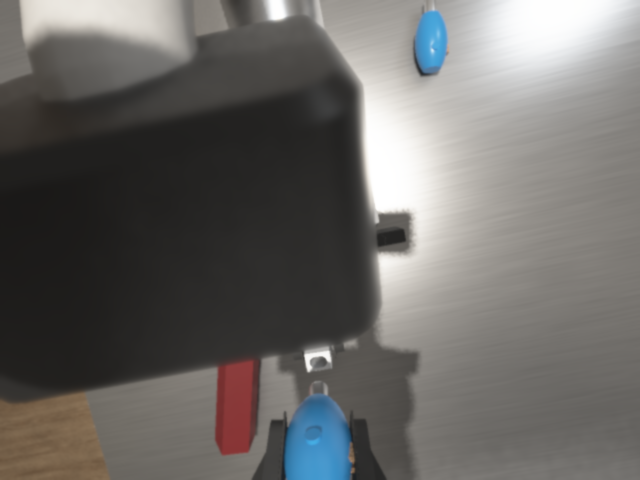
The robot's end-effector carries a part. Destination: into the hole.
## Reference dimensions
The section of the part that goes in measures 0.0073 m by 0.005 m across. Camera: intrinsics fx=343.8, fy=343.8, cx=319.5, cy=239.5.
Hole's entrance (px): (318, 362)
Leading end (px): (318, 385)
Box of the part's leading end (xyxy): [311, 381, 324, 389]
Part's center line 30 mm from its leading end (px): (318, 447)
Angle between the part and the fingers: 20°
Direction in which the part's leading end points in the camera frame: [0.00, -0.21, 0.98]
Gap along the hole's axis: 15.7 mm
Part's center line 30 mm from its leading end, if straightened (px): (318, 447)
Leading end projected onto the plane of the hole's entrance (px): (318, 362)

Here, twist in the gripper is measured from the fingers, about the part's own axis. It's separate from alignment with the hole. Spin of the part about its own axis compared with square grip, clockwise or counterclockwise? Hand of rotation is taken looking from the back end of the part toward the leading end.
Counterclockwise

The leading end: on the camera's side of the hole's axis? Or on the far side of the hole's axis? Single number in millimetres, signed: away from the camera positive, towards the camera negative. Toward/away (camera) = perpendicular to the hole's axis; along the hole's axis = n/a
0.2

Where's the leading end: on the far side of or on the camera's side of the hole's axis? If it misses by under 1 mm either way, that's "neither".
neither

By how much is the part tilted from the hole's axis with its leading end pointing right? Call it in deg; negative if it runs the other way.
0

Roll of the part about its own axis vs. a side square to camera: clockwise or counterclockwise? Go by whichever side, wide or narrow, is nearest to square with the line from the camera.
Counterclockwise
